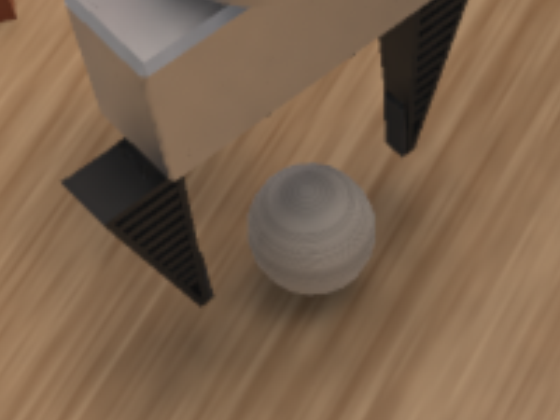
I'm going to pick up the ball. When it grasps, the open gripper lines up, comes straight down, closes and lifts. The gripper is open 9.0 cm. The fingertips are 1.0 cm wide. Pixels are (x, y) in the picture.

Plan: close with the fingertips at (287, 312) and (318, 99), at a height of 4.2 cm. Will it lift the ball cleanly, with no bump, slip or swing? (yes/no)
no
